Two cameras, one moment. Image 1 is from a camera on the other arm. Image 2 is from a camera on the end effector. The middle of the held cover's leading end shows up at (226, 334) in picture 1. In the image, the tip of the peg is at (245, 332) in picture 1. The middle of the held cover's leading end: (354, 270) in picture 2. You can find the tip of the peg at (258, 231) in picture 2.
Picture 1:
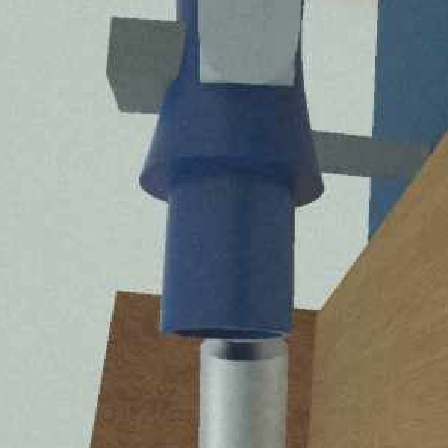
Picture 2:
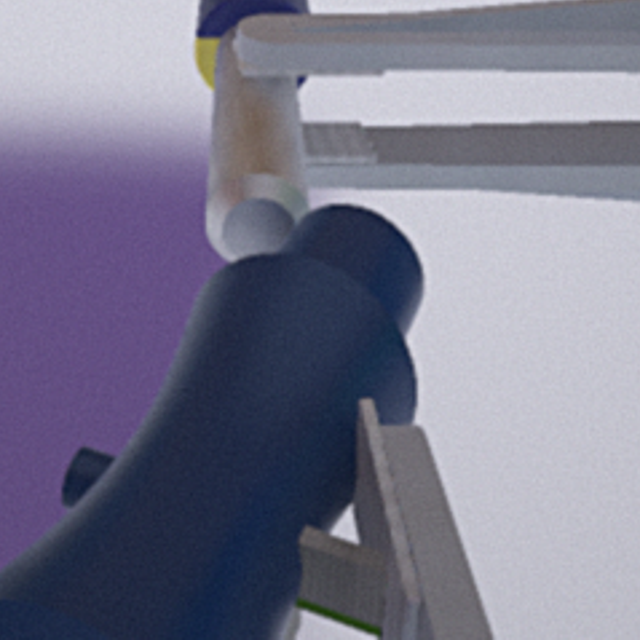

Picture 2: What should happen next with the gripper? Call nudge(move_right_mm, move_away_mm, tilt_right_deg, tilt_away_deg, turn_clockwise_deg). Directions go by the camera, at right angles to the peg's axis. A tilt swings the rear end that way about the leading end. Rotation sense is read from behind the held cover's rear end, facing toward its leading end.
nudge(-10.7, -4.1, 22, 5, 0)

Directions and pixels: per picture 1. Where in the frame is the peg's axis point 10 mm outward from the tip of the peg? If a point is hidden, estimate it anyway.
(246, 264)

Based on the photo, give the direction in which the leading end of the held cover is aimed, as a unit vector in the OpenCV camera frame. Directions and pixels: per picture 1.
[-0.02, 0.97, -0.25]

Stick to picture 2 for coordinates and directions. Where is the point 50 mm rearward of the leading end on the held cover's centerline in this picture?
(162, 599)

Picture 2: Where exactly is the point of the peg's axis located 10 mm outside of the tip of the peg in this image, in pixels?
(260, 280)

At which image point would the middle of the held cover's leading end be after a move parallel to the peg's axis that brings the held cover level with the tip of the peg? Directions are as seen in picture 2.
(351, 254)

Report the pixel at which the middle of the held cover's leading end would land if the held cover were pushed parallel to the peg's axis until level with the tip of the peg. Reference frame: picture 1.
(226, 358)

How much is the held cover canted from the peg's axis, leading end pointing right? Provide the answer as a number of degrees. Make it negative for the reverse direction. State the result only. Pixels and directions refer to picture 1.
-1
